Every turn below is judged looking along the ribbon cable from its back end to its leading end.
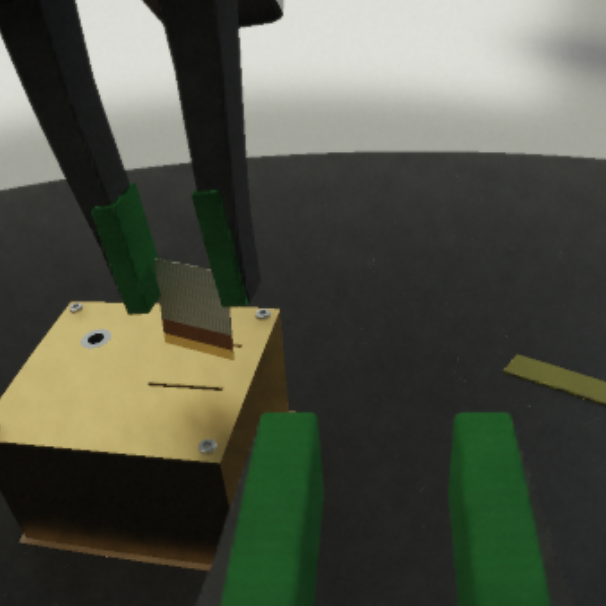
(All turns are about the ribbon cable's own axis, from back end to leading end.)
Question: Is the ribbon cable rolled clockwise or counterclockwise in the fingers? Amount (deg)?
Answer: 12.6° clockwise
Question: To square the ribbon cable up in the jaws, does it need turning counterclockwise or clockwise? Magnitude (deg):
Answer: 12.6° counterclockwise
